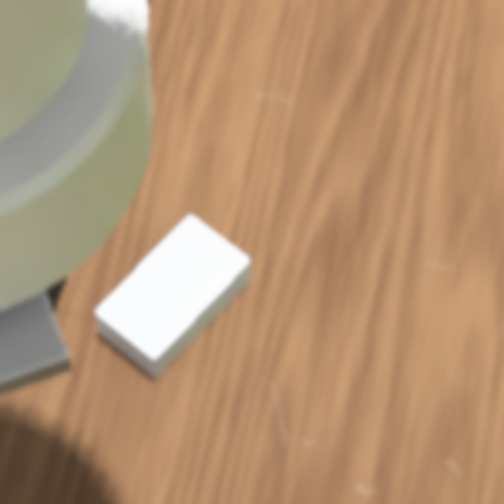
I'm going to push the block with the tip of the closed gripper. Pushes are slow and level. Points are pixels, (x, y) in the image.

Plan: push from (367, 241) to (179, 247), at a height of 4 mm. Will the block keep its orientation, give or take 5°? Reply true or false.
false

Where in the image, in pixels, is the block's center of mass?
(173, 296)

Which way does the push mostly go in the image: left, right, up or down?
left
